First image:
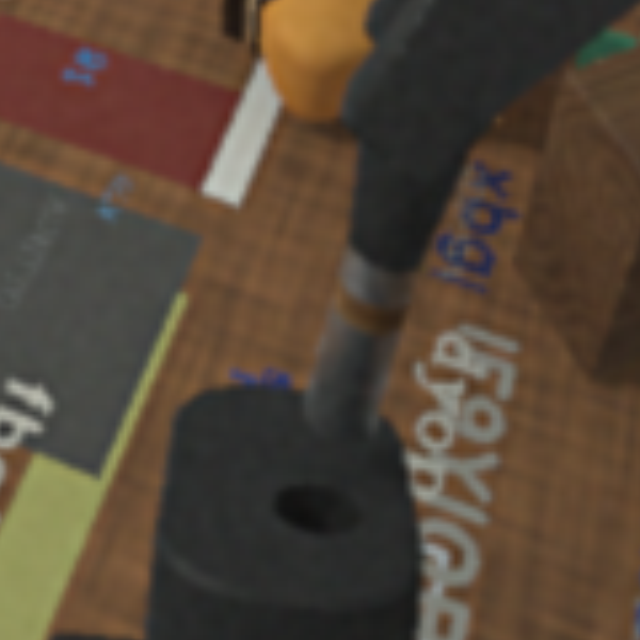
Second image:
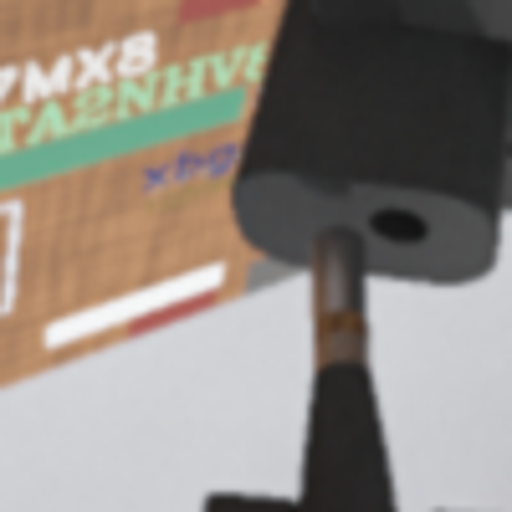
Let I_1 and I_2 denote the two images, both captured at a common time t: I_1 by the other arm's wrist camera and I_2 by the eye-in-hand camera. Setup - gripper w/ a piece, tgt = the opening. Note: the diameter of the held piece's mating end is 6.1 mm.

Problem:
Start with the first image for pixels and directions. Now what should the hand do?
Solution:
Tilt the piece's rear end 9° left and 13° to the far side, pivoting on its leading end. Move the piece 0.0011 m left and 0.0064 m to the near side. Then slide it straight in.

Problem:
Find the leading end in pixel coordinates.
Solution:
(339,418)

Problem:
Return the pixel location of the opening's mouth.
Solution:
(317,508)

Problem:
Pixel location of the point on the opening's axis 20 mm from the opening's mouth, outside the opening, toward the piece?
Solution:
(340,237)

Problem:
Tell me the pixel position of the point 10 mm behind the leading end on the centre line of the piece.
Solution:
(368,309)

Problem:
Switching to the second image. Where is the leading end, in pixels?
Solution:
(337,244)

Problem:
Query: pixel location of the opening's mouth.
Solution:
(399,226)

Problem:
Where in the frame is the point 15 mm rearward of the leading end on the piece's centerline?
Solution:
(342,375)

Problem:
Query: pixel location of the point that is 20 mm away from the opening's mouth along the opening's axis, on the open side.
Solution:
(367,416)

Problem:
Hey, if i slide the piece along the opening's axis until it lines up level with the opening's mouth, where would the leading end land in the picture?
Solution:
(344,211)

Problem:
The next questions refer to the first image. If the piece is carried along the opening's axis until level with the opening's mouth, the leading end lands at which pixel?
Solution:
(334,468)
